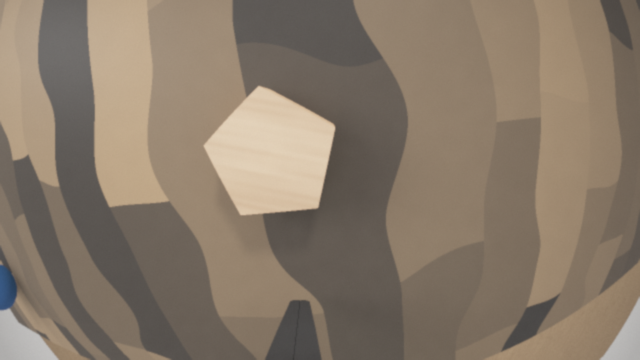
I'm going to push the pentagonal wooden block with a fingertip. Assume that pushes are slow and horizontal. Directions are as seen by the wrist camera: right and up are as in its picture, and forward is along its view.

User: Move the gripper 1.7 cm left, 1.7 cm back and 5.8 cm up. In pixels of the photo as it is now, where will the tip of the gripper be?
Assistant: (248, 175)

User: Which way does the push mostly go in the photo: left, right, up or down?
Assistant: up

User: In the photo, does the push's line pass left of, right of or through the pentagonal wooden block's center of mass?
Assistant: Left of it

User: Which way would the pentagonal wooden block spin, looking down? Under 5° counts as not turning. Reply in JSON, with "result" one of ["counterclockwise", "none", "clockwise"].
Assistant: {"result": "clockwise"}

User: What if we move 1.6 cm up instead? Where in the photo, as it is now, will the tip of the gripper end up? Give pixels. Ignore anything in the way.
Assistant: (299, 271)

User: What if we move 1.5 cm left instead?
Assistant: (268, 303)

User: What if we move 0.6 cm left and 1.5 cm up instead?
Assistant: (286, 275)
